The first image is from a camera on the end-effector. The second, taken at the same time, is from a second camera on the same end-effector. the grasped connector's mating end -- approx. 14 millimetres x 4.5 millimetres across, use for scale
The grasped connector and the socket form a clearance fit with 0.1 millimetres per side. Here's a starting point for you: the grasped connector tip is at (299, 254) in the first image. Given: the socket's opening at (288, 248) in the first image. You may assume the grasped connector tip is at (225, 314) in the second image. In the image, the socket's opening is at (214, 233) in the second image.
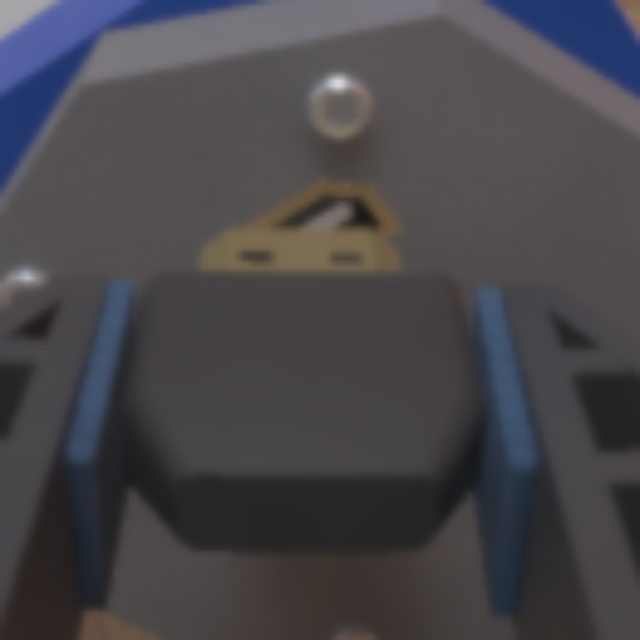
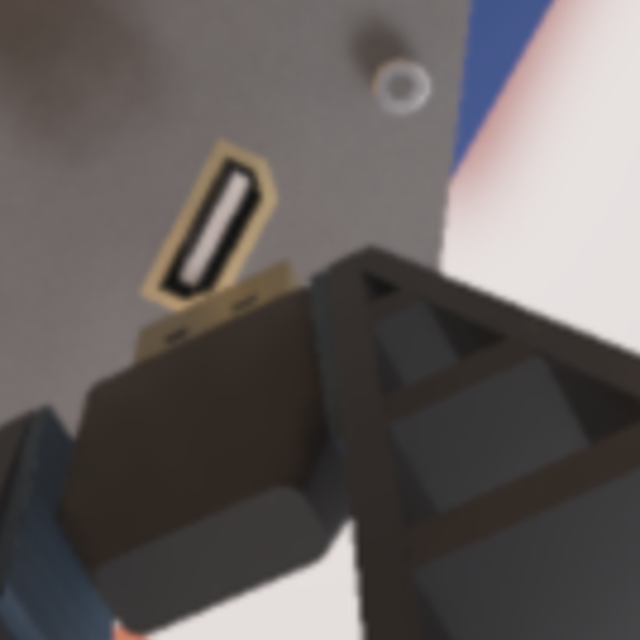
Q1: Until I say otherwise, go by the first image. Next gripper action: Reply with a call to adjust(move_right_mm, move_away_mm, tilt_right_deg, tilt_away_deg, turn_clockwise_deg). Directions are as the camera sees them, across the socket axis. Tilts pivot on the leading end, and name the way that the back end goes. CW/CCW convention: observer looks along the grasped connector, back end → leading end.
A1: adjust(-0.8, 3.7, -1, -1, -36)
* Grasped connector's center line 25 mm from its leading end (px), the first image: (305, 474)
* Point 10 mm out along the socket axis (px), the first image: (285, 317)
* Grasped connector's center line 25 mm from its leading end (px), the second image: (213, 522)
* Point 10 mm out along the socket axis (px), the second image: (213, 290)
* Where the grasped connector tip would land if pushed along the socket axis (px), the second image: (225, 271)
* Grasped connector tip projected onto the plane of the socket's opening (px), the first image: (300, 207)
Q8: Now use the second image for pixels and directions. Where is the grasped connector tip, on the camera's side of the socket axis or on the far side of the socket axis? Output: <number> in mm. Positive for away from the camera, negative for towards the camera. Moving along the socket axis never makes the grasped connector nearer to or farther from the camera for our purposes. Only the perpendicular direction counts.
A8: 3.6
